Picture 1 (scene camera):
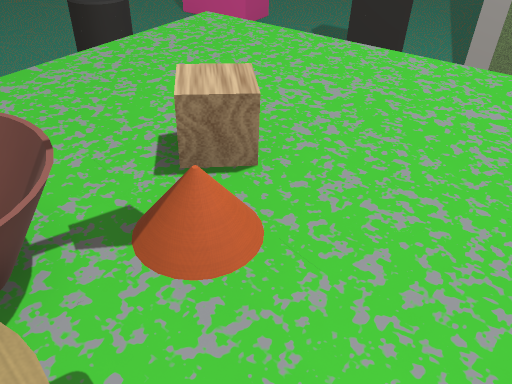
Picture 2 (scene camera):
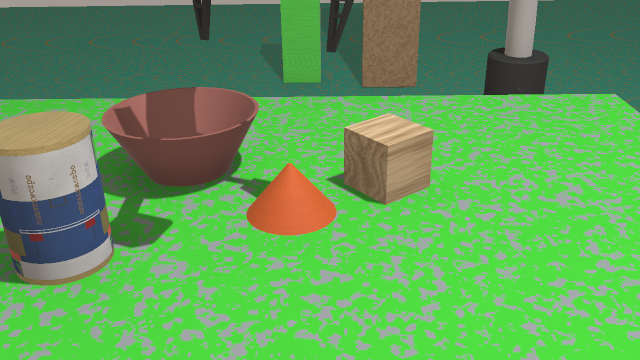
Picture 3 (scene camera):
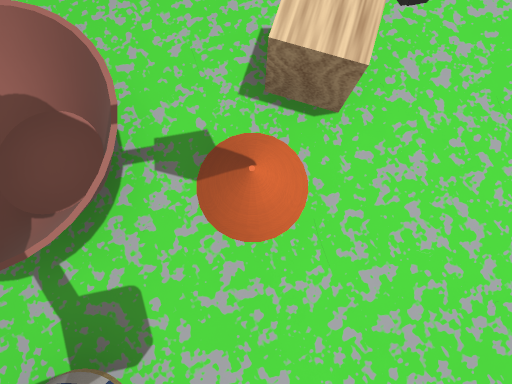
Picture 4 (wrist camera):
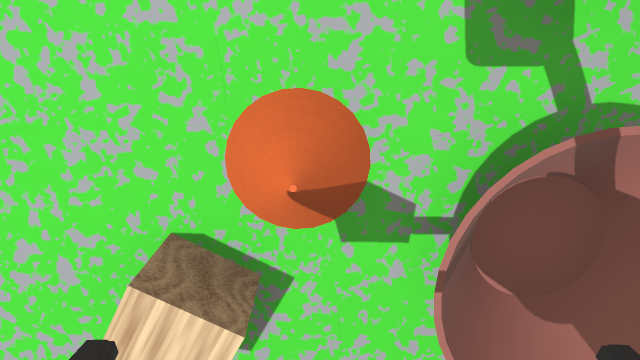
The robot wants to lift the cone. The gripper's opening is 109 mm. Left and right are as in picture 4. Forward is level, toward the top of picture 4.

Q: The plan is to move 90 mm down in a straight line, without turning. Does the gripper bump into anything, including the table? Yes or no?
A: Yes
